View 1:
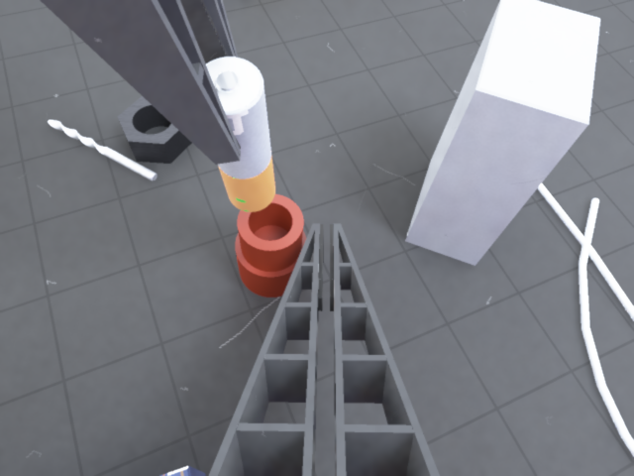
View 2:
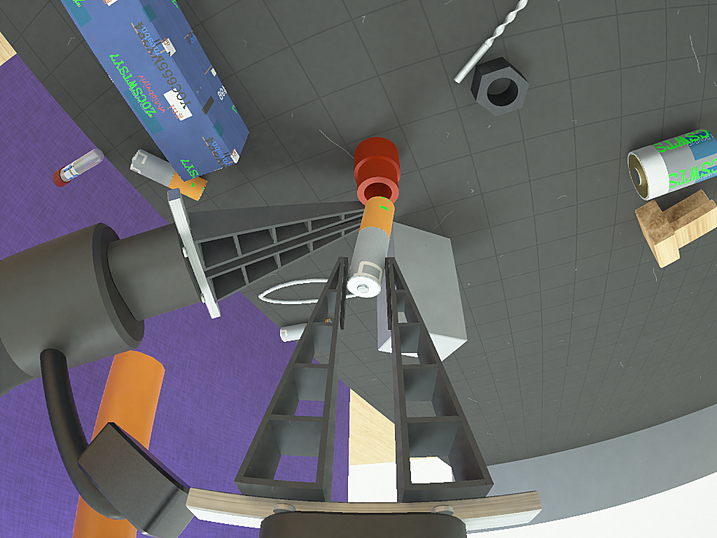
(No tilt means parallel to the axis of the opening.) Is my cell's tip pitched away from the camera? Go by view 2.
Yes.
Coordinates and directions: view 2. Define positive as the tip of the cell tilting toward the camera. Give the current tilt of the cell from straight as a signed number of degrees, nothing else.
-3
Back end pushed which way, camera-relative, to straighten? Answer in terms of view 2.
Away from the camera.
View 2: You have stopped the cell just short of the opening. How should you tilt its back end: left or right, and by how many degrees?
Right, 9°
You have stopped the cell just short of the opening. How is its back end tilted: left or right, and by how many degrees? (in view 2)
Left, 9°
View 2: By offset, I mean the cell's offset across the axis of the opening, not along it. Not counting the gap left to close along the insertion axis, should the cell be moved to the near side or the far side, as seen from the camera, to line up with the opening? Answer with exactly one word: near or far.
far
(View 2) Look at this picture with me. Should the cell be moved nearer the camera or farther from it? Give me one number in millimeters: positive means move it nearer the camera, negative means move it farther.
-5.3 mm
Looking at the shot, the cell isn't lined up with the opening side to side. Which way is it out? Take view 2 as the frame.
Right
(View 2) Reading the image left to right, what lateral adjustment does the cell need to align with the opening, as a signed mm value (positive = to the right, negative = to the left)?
-0.8 mm
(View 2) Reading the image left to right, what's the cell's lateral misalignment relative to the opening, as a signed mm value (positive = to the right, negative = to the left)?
+0.8 mm
